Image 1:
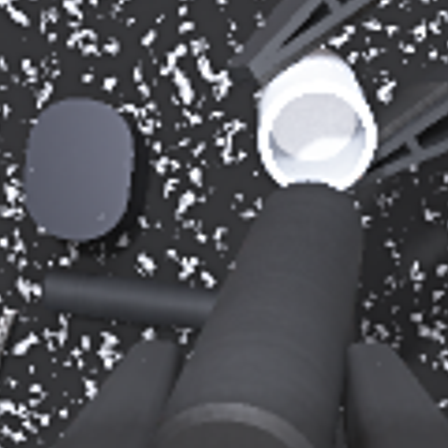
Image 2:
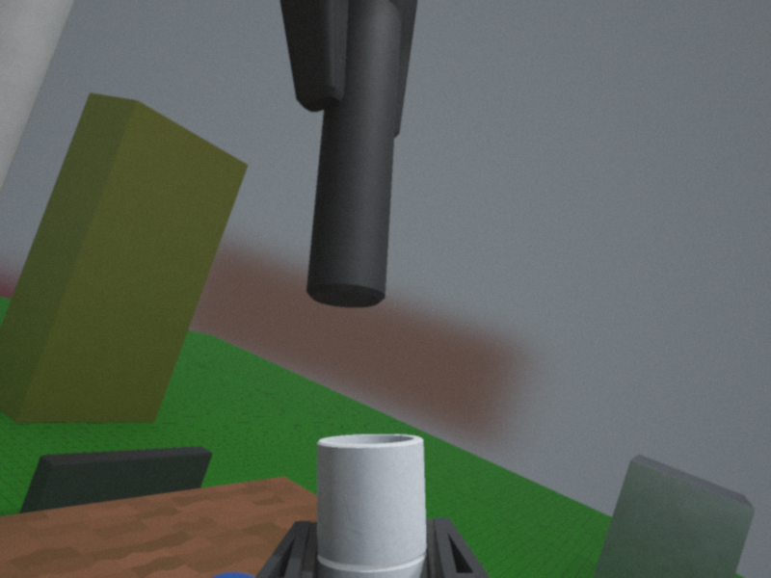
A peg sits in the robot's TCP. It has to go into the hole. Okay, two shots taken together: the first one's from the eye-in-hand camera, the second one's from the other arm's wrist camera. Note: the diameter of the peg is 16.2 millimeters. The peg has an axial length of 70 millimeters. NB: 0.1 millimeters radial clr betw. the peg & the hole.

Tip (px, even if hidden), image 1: [310, 231]
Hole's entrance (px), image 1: [317, 140]
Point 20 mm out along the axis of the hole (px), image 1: [323, 172]
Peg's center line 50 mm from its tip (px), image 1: [262, 386]
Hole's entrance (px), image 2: [370, 439]
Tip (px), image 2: [345, 299]
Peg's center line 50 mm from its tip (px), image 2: [361, 87]
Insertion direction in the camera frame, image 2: [0.02, 0.99, -0.16]
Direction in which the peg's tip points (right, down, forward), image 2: [-0.06, 0.96, -0.27]
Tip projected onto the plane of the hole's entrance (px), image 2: [346, 436]
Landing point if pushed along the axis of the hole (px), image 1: [303, 180]

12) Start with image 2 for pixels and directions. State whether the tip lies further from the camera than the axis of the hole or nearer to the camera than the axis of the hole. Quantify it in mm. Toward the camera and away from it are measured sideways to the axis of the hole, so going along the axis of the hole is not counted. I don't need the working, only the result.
Further, 5.7 mm

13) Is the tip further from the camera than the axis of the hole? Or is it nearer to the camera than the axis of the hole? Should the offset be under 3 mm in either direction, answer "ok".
Further

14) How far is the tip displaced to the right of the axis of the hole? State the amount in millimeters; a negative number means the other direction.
-4.5

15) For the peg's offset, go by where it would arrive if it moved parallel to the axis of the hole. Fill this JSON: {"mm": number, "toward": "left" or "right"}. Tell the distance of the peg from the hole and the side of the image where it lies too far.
{"mm": 4.5, "toward": "left"}

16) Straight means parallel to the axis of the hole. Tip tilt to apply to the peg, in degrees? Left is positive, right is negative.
-5°

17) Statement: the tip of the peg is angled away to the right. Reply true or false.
false

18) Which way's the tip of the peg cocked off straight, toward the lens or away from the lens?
Toward

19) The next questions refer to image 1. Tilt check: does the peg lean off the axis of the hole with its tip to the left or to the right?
Right

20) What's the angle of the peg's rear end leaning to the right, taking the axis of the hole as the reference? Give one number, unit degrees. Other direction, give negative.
-8
